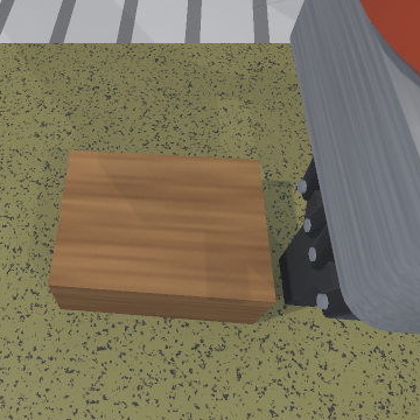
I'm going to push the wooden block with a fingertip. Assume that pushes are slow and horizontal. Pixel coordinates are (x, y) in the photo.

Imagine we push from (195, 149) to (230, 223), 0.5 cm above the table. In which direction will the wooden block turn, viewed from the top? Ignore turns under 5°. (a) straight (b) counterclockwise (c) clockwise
c
